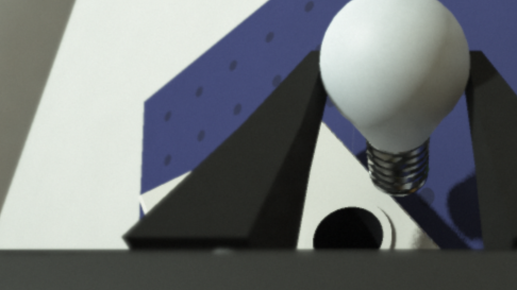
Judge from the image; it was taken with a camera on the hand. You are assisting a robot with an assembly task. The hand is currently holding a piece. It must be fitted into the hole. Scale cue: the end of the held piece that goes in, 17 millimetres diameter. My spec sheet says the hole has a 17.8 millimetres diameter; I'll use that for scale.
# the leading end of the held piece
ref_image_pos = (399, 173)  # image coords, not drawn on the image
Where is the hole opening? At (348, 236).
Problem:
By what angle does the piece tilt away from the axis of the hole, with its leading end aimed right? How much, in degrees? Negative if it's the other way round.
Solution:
-1

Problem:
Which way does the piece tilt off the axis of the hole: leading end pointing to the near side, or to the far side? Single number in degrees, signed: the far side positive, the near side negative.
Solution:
-3

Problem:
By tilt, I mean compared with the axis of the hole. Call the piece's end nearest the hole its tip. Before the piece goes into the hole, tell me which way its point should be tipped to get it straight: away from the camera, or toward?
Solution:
Away

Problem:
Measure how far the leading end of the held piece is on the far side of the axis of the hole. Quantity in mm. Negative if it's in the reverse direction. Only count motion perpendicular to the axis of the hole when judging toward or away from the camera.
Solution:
15.0

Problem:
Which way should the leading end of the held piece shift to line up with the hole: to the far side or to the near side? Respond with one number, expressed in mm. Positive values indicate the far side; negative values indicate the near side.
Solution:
-15.0
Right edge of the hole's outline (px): (383, 231)
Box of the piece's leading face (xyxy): [371, 153, 426, 195]
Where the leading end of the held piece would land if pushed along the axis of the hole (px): (399, 181)
